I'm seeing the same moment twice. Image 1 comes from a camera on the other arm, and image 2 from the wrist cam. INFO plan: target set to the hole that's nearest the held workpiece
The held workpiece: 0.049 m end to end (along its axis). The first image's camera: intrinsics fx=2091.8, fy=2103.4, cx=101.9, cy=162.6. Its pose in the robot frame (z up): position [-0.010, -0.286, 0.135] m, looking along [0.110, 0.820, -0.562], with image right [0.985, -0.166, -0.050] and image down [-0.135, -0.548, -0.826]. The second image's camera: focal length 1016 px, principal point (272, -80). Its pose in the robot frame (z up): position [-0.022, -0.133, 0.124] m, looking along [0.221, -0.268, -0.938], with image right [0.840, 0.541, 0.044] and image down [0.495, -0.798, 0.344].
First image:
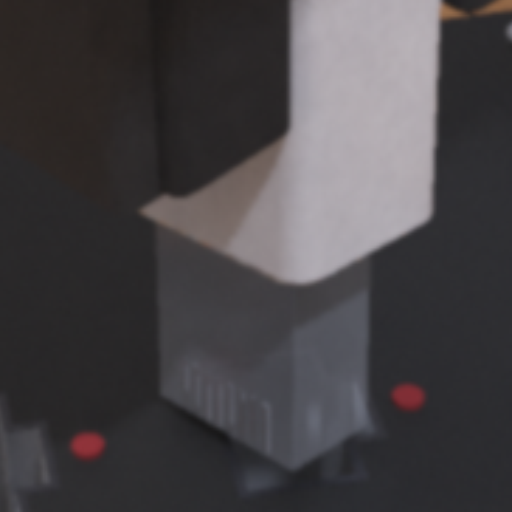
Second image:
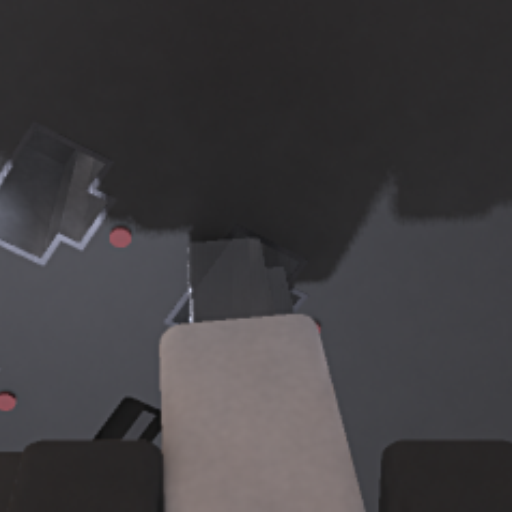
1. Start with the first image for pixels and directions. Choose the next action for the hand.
Tilt the held workpiece's back end 6° closer to the camera, pivoting on its leading end. Twist it 33° clockwise, as seen from its back end. Move the held workpiece 1.1 mm right. Then guide it straight in.
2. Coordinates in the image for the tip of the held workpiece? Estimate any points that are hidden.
(261, 413)
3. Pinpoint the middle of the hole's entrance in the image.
(279, 419)
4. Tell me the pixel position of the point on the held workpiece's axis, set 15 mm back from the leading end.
(261, 205)
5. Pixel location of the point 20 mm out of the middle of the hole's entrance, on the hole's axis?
(278, 158)
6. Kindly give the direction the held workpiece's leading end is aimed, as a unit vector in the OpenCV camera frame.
[0.04, 0.88, 0.47]
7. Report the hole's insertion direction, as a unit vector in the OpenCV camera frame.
[0.05, 0.83, 0.56]
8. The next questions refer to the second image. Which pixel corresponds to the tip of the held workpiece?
(224, 292)
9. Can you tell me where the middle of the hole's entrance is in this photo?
(235, 291)
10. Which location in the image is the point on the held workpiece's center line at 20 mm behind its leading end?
(246, 460)
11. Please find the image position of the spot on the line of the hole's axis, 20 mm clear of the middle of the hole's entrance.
(238, 473)
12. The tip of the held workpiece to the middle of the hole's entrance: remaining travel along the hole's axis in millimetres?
0.8 mm
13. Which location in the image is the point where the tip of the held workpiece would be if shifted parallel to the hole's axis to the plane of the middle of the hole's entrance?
(224, 286)
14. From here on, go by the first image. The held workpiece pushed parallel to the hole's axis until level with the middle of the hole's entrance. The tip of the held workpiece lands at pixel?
(261, 423)
